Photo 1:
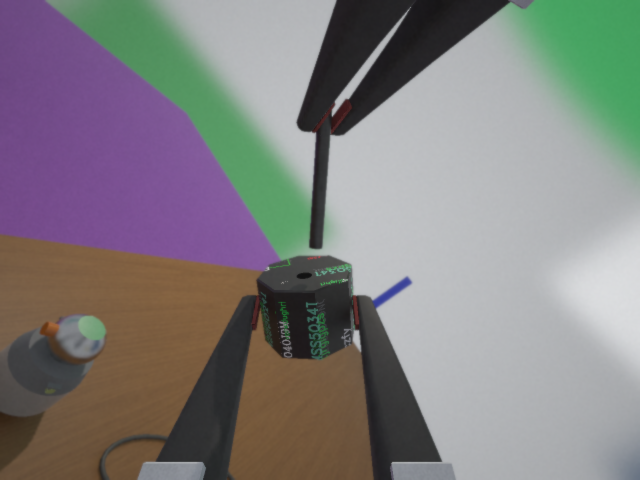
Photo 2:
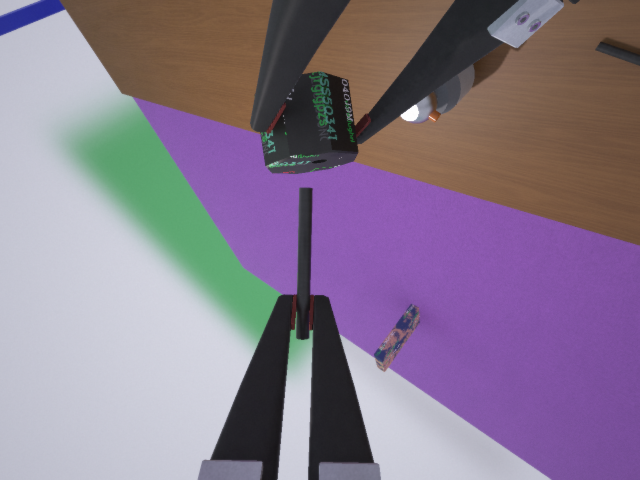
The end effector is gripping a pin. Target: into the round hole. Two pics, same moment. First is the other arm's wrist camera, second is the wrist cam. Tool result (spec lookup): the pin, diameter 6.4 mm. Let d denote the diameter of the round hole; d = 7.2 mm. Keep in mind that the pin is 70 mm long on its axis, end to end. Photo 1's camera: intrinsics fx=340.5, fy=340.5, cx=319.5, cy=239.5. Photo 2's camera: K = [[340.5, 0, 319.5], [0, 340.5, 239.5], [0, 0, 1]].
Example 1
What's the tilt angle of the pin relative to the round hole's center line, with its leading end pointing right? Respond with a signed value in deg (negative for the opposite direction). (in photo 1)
-9
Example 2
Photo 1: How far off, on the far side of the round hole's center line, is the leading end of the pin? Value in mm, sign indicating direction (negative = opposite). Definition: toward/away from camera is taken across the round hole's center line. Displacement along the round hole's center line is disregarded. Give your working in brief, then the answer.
Photo 1: leading end at (315, 247), round hole at (304, 275)
Photo 2: leading end at (305, 188), round hole at (319, 161)
Let g be the gap along the axis, d the offset away from photo 1's camera, and s the offset to the right in photo 1
s ≈ 6.4 mm
In photo 1 it looks 12.2 mm out along the axis: 0.92 g + 0.39 d - 0.01 s = 12.2
In photo 2 it looks -8.1 mm across the axis (right is positive): -0.53 d - 0.85 s = -8.1
Solving: g = 11.2 mm, d = 5.0 mm
=> 5.0
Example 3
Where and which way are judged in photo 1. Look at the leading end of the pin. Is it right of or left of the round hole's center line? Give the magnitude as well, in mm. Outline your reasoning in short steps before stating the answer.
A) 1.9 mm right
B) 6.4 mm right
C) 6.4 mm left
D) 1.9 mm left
Leading end at (315, 247), round hole at (304, 275)
Gap along the axis ≈ 11.1 mm
Pushed straight in, it lands at (317, 270)
Its miss has a component of 13.9 px right
Scale that way ≈ 2.17 px/mm
Offset = 13.9 / 2.17 = 6.4 mm
=> B
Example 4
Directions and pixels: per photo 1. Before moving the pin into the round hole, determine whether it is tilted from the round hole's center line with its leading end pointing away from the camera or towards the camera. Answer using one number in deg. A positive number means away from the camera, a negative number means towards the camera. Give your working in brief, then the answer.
If it were straight, the pin would be seen about 71° from end-on
It's seen about 76° from end-on
Its rear end leans 76 - 71 = 5° away from the camera, so its leading end points towards the camera
=> -5
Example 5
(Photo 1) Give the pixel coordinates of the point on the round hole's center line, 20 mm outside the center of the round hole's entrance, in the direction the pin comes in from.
(299, 233)
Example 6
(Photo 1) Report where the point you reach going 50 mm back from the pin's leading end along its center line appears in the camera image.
(323, 134)
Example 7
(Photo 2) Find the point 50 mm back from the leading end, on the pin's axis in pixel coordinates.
(303, 295)
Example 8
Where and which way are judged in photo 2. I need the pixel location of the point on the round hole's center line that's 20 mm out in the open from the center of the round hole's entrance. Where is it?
(325, 204)
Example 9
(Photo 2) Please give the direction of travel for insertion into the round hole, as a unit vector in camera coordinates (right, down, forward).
[-0.15, -0.99, -0.04]
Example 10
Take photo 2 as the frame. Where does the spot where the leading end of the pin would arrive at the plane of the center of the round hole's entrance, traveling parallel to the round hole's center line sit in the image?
(302, 164)
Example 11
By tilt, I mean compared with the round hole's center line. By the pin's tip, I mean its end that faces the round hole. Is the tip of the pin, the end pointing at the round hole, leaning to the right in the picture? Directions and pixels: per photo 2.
Yes
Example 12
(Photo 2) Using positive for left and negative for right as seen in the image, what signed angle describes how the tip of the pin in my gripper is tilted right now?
-10°
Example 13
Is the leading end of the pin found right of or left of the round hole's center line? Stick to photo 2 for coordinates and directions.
Left
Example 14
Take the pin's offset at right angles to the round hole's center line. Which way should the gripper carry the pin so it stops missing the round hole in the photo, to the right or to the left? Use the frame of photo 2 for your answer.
It should carry it to the right.
